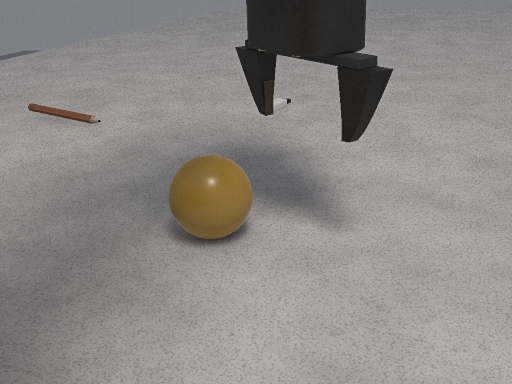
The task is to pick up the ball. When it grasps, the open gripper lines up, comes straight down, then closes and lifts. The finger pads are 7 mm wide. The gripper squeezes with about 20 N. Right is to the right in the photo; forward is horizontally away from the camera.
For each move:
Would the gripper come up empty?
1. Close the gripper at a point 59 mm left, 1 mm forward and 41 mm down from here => No.
